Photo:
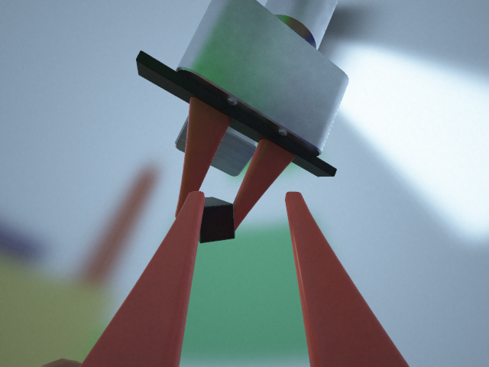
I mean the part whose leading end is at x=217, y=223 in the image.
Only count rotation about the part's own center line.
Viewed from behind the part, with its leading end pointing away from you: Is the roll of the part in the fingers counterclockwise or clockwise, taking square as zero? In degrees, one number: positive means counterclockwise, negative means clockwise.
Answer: -27

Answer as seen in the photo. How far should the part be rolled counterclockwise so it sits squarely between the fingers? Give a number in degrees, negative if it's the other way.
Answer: -27

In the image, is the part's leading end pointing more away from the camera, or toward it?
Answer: toward
